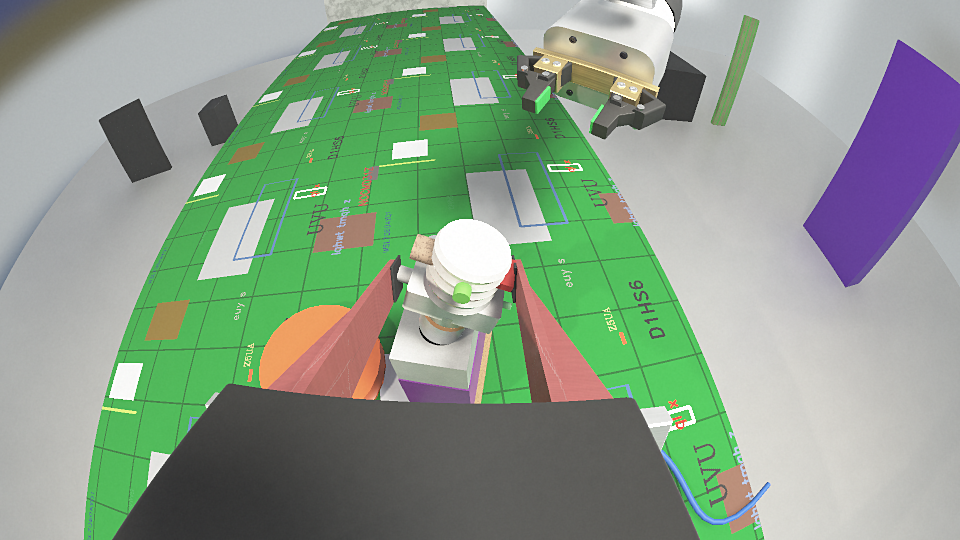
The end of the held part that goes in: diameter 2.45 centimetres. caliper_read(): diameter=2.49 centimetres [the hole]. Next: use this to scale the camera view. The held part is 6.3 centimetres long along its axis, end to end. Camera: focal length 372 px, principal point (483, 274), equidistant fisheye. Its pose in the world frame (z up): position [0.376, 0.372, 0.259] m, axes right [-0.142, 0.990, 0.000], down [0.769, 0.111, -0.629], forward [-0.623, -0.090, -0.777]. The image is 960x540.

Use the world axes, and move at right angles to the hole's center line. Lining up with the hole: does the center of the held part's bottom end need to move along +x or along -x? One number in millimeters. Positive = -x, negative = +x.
1.9
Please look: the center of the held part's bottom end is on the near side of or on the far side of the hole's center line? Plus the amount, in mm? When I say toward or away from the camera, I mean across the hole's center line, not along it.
near side, 1.9 mm
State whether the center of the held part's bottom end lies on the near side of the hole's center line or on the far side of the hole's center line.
near side
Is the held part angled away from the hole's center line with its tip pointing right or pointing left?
left
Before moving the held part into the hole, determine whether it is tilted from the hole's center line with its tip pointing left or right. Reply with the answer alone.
left
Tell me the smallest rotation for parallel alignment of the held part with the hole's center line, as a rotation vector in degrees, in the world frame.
[18, 3, 0]
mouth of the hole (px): (441, 325)
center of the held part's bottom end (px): (441, 324)
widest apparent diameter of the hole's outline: 46 px
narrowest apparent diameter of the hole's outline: 39 px
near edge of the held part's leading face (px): (444, 344)
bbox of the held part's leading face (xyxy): [419, 306, 462, 344]
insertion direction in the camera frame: [0.00, 0.63, 0.78]
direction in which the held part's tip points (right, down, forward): [-0.31, 0.60, 0.74]
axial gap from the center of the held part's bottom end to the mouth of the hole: 3.7 mm
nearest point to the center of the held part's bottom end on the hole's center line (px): (441, 321)
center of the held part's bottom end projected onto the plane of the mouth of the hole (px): (441, 328)
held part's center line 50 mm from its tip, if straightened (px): (430, 262)
